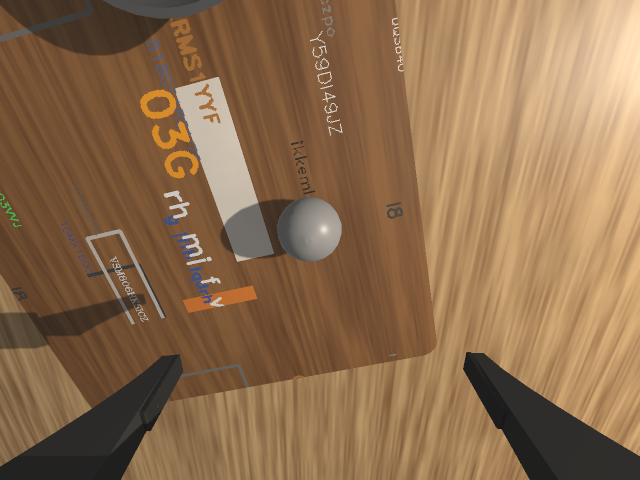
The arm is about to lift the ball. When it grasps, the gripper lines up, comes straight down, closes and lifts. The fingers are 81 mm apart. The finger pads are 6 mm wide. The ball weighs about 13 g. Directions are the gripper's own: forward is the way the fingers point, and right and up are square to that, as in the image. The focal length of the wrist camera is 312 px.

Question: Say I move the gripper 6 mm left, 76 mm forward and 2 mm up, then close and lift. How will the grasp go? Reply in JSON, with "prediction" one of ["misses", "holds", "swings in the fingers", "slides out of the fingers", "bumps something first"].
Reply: {"prediction": "slides out of the fingers"}

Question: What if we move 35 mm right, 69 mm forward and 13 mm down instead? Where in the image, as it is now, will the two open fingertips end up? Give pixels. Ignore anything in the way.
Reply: [310, 283] and [470, 281]
